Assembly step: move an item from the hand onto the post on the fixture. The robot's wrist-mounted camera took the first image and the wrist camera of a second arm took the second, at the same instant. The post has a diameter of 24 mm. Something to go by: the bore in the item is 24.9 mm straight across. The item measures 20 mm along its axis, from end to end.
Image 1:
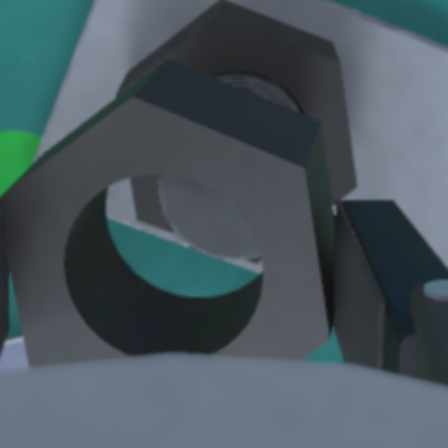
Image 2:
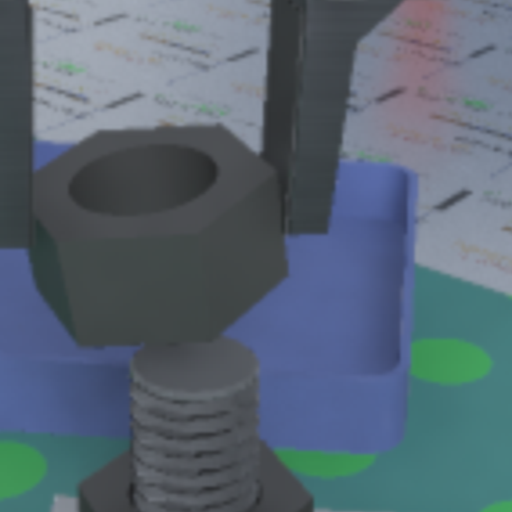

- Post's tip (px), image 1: (235, 188)
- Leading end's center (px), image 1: (194, 213)
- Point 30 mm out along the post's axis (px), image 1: (233, 254)
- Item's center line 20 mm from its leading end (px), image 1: (163, 269)
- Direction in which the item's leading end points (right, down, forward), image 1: [0.09, -0.21, 0.97]
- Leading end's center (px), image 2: (161, 283)
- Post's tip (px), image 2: (194, 361)
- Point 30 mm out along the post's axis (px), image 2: (194, 206)
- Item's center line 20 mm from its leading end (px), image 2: (144, 180)
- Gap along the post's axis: 15.7 mm
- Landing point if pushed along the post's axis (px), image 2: (163, 362)
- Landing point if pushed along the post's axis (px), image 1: (199, 181)
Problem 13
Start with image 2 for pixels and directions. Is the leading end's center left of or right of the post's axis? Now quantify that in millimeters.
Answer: Left, 5.6 mm
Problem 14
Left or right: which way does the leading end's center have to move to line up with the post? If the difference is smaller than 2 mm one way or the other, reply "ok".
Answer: Right
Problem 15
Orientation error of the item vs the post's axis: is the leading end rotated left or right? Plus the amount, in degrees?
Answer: Right, 8 degrees
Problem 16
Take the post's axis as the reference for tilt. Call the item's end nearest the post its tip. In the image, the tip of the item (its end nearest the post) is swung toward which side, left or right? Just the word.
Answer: right
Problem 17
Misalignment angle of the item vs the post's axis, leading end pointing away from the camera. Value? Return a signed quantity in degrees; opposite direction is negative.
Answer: 5
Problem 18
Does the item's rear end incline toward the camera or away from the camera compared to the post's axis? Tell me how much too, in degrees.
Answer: Toward, 5 degrees
